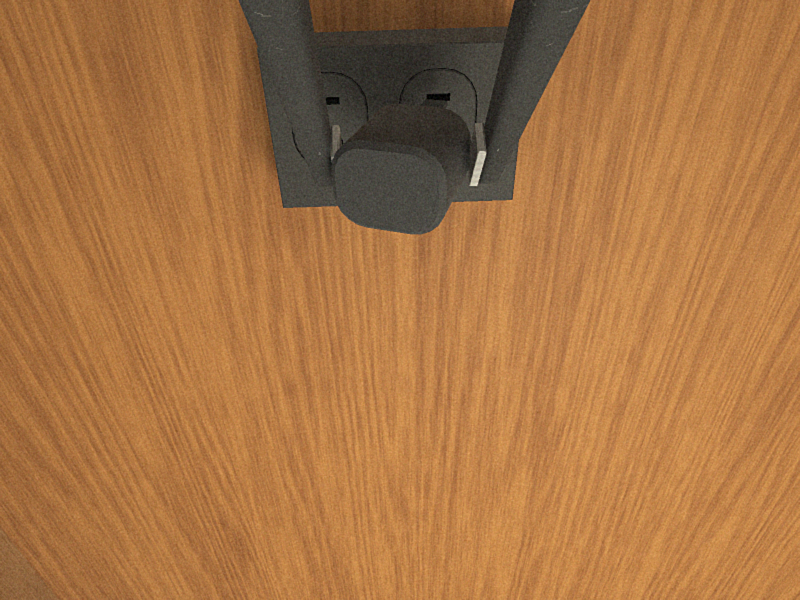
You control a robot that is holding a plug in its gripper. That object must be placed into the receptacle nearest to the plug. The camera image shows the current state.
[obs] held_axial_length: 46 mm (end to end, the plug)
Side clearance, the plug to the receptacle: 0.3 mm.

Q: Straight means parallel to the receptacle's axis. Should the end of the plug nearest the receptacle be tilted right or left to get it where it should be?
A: left

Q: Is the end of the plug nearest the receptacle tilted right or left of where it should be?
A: right

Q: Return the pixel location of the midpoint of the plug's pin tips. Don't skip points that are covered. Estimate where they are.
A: [436, 124]

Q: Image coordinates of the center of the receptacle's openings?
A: [437, 119]

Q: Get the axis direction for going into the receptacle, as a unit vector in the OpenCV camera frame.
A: [-0.03, -0.59, 0.80]

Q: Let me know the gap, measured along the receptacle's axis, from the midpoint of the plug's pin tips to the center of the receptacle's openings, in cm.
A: 0.46 cm

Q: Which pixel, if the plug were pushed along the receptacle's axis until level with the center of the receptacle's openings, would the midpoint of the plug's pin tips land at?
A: [434, 119]

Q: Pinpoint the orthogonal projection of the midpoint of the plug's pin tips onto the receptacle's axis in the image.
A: [439, 124]
